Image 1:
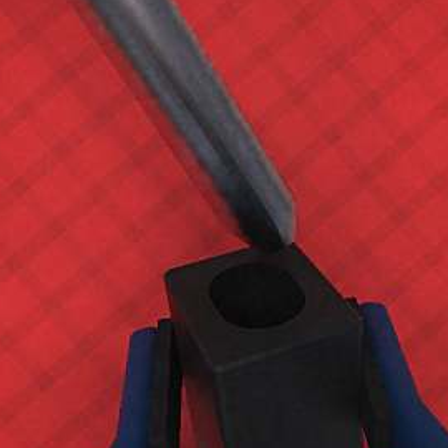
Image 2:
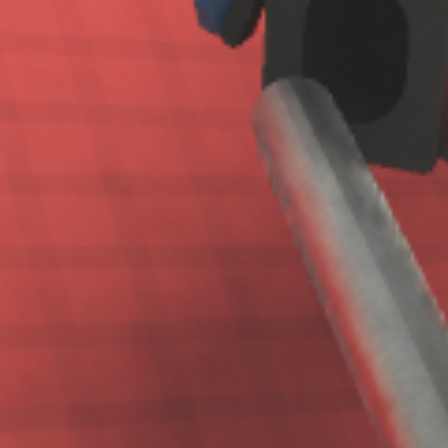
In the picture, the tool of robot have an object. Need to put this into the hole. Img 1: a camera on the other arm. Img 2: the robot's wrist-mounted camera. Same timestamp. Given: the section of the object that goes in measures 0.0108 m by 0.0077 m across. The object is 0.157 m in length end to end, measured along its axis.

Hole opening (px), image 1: [255, 293]
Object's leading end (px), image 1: [277, 239]
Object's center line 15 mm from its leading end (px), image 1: [207, 133]
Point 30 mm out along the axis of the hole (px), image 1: [224, 12]
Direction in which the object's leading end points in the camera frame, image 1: [0.51, 0.76, 0.41]
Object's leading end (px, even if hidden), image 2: [289, 113]
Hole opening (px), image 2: [355, 51]
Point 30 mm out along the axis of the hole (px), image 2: [302, 116]
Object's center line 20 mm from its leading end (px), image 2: [341, 225]
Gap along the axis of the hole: 2.1 mm
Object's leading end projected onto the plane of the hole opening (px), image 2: [293, 109]
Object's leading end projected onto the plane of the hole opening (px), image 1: [278, 254]

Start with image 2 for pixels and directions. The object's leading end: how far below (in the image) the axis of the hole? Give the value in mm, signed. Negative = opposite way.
+4.9

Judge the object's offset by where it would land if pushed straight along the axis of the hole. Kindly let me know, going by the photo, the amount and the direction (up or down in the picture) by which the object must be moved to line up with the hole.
Up, 4.9 mm

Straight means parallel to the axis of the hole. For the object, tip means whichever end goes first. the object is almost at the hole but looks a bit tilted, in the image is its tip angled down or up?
its tip is angled up.

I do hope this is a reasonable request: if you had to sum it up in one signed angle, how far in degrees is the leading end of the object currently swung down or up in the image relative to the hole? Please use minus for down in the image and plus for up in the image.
+17°

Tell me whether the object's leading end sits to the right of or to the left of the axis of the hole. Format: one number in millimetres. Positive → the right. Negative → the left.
-6.3

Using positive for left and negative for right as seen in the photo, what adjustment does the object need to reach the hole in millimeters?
-6.3 mm

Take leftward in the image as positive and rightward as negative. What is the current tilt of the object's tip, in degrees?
19°

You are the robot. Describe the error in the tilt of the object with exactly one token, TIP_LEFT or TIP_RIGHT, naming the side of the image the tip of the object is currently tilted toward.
TIP_LEFT

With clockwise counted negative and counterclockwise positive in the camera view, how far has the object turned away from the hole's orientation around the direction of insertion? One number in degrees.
+15°

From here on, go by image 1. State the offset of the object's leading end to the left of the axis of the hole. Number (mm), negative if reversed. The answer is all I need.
-3.0
